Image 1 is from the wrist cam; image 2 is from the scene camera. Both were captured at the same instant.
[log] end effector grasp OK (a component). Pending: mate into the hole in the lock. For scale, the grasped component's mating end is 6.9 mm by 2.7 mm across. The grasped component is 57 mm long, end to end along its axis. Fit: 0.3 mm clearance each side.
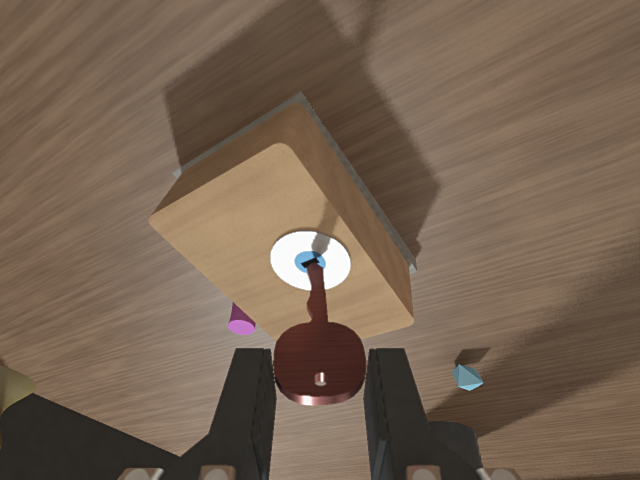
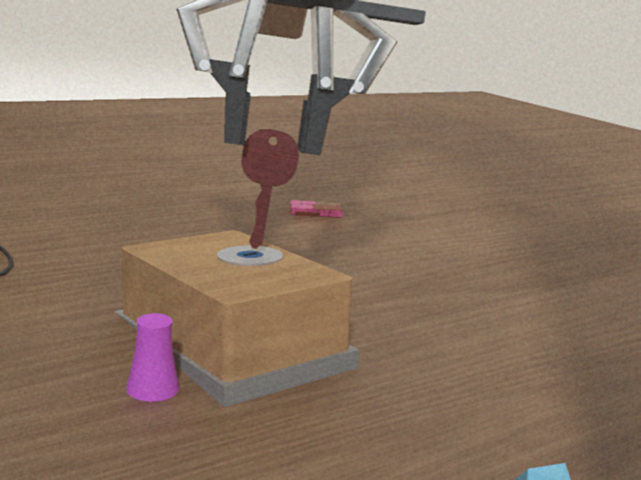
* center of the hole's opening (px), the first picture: [310, 262]
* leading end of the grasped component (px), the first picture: [314, 265]
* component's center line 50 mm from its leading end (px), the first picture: [320, 376]
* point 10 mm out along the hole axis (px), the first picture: [306, 281]
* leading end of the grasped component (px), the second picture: [254, 248]
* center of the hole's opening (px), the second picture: [250, 254]
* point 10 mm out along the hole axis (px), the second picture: [250, 234]
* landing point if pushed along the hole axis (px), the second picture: [254, 253]
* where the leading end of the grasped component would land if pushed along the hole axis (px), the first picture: [314, 261]

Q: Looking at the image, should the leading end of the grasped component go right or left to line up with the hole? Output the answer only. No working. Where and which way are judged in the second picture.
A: left

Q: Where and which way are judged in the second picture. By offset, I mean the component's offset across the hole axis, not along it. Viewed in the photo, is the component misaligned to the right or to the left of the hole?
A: Right

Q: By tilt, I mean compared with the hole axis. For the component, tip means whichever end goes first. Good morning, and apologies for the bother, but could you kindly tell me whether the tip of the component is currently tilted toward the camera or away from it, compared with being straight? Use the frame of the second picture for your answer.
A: Toward

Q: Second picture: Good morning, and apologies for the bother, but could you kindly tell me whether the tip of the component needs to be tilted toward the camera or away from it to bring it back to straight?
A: Away

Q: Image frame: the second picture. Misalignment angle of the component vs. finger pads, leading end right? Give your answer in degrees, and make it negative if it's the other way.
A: -3

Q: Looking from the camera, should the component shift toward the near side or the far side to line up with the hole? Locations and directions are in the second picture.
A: Near side

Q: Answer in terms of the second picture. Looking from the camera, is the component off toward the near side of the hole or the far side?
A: Far side

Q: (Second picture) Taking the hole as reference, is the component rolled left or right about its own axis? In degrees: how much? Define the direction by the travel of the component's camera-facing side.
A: left, 32°

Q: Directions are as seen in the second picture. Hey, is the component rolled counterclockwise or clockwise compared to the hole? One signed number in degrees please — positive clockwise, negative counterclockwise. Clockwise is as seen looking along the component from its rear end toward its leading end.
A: 32

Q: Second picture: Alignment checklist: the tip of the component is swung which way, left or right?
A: left

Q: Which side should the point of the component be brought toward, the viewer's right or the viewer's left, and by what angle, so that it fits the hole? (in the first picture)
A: The viewer's right, 8°

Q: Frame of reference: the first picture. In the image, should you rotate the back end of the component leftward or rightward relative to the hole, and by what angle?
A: Leftward, 8°
